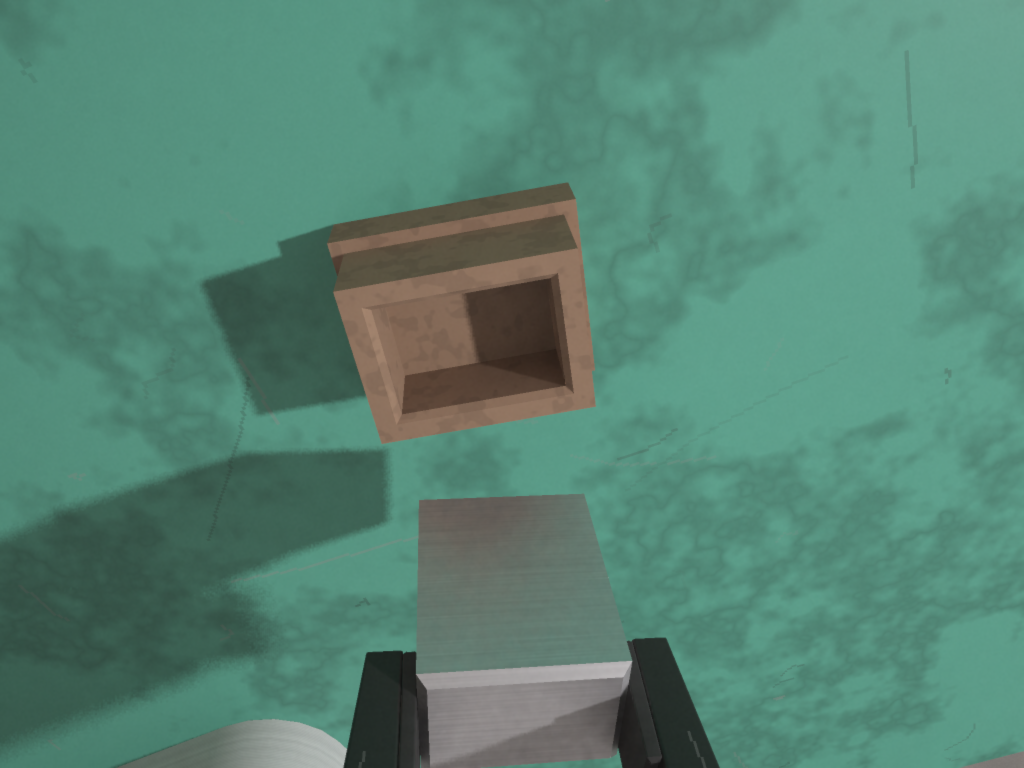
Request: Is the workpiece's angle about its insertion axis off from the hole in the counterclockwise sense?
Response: No.
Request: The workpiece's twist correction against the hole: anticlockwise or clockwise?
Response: The twist correction is anticlockwise.
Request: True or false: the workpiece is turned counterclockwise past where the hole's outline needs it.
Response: False
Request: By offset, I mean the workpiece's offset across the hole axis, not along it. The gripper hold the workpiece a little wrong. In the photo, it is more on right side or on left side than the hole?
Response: Right side
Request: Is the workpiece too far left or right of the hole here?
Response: right
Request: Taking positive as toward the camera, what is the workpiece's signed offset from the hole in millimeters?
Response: -30 mm
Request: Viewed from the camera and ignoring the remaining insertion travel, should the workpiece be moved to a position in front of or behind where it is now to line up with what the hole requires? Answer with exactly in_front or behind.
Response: in_front
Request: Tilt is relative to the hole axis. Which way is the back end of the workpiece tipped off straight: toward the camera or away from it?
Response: The back end is tipped toward the camera.
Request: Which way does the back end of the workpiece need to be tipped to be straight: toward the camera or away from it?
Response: The back end needs to be tipped away from the camera.
